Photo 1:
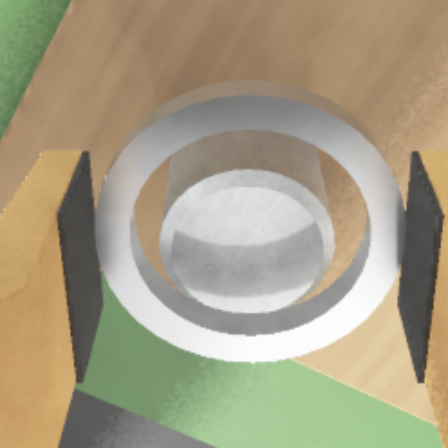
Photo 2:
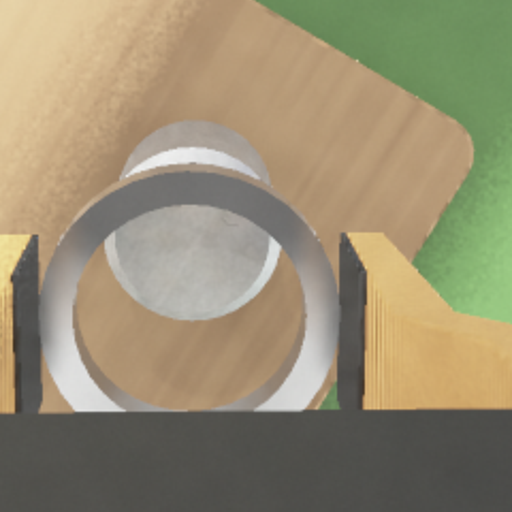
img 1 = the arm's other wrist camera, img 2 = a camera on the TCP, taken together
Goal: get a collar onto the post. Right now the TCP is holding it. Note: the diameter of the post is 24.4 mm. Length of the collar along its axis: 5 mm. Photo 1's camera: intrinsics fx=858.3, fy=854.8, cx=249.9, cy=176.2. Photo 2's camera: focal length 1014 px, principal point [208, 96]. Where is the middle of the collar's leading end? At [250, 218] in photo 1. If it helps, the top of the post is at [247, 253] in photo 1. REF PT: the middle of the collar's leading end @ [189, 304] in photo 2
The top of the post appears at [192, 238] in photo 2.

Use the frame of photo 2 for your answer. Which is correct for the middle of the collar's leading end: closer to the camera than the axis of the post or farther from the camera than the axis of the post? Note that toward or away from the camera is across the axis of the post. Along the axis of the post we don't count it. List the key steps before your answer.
Photo 2: leading end at [189, 304], post at [192, 238]
Photo 1: leading end at [250, 218], post at [247, 253]
Let g be the gap along the axis, d the offset away from photo 2's camera, and s the offset to the right in photo 2
s ≈ 0.2 mm
In photo 2 it looks 8.7 mm out along the axis: 0.27 g + 0.96 d = 8.7
In photo 1 it looks -4.5 mm out along the axis: 0.54 g - 0.84 d - 0.08 s = -4.5
Solving: g = 4.0 mm, d = 7.9 mm
Final answer: Farther
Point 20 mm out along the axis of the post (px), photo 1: [250, 346]
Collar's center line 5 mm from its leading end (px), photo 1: [250, 238]
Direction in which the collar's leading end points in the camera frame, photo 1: [0.00, -0.46, 0.89]
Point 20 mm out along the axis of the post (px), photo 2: [189, 285]
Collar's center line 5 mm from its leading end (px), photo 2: [189, 318]
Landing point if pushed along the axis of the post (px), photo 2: [190, 294]
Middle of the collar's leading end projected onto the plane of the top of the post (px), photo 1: [249, 203]
